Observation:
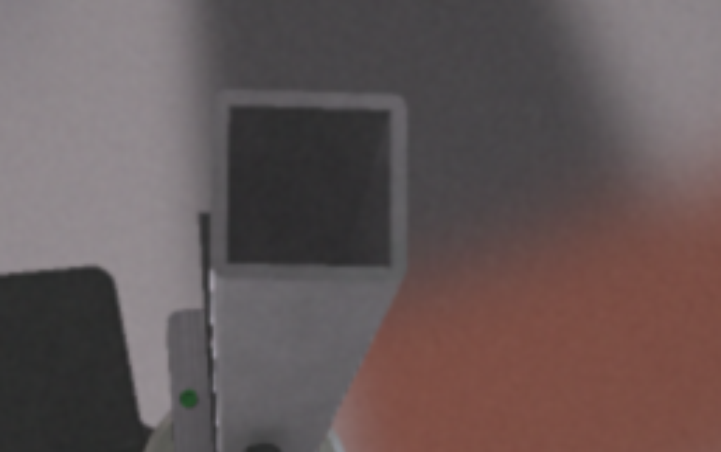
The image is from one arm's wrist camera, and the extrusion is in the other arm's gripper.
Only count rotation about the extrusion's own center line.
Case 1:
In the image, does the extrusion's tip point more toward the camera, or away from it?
Toward

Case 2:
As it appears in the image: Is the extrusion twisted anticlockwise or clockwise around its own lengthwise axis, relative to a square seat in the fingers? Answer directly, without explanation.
Clockwise

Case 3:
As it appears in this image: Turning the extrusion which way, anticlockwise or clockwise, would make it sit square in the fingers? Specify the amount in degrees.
Anticlockwise, 5°
